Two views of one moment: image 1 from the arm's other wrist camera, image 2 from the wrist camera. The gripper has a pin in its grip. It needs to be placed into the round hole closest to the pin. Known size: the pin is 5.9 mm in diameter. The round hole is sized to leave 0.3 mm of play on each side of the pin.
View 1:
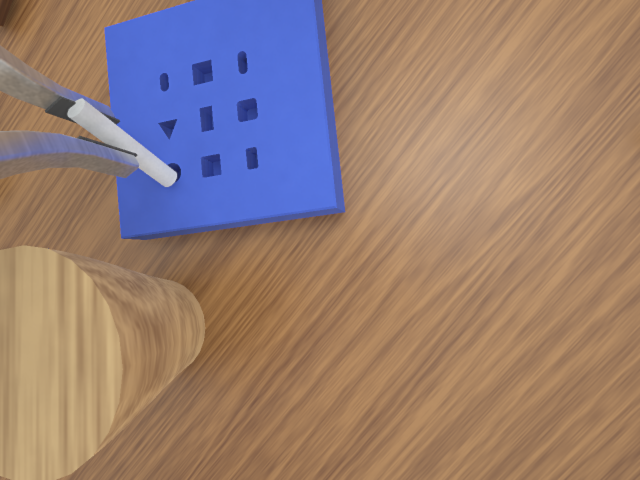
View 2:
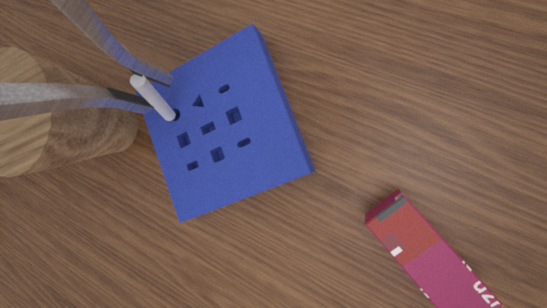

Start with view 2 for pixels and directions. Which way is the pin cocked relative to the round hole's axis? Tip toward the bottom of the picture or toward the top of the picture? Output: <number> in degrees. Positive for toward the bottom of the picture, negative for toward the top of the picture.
19

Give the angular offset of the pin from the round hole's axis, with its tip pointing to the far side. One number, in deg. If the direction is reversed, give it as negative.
15

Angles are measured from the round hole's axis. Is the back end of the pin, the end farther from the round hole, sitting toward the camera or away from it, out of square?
Toward the camera

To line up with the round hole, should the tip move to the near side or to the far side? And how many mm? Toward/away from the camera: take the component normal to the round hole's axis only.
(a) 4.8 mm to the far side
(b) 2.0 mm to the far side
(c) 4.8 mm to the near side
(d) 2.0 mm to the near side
d

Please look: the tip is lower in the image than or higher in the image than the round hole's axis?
Lower

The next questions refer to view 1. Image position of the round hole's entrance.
(172, 172)

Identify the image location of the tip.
(169, 178)

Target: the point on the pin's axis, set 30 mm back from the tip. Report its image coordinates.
(92, 120)

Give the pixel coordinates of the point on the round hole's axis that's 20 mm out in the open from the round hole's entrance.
(130, 159)

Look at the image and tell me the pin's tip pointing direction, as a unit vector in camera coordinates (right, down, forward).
[0.42, 0.39, 0.82]

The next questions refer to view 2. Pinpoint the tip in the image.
(169, 115)

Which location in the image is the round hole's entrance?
(174, 114)

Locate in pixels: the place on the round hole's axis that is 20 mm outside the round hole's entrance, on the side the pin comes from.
(145, 108)

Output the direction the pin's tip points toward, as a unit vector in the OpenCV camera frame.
[-0.02, 0.25, 0.97]

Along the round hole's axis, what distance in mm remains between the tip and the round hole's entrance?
1.4 mm

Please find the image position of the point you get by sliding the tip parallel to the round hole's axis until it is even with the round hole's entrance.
(171, 115)

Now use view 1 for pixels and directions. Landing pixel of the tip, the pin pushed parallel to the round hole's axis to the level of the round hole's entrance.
(172, 179)
